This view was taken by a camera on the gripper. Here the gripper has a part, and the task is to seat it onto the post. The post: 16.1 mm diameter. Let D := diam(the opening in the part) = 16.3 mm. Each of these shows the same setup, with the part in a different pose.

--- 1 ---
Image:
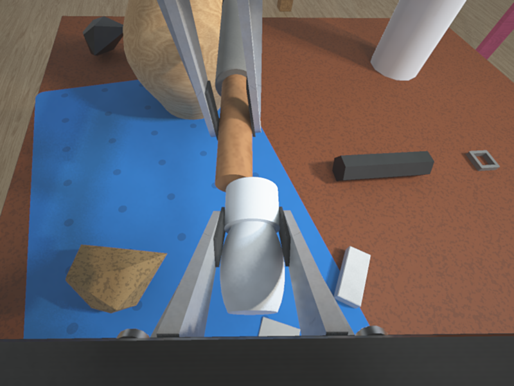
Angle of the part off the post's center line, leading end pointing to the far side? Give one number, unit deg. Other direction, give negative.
0

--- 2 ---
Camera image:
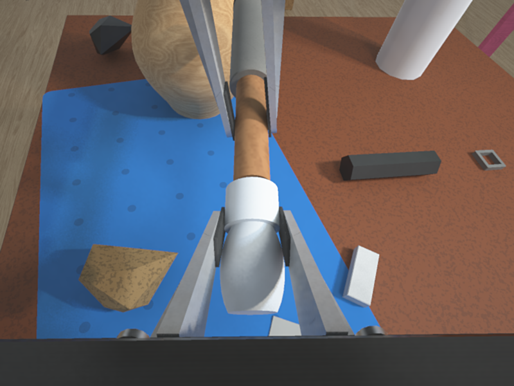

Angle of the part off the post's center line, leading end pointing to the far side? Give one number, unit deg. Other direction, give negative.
0

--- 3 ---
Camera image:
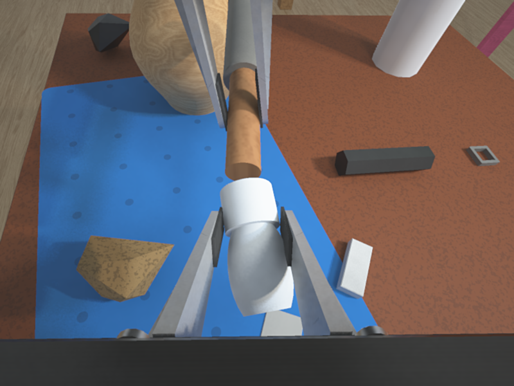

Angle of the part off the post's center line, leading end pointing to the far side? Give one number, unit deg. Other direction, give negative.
-4

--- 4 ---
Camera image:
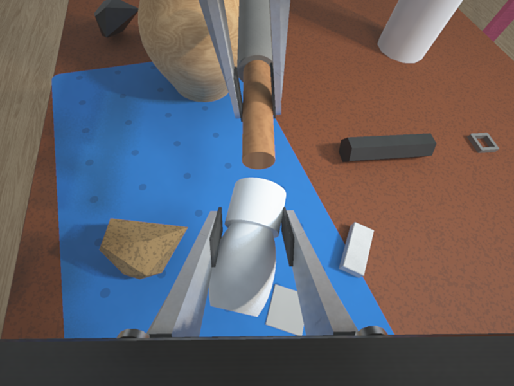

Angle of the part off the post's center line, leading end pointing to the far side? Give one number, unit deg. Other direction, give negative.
-1

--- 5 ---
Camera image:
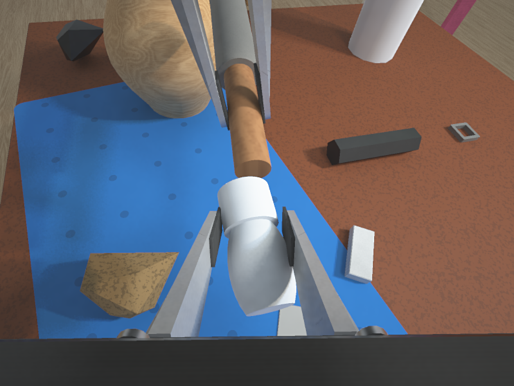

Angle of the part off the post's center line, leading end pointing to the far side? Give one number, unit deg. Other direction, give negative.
1
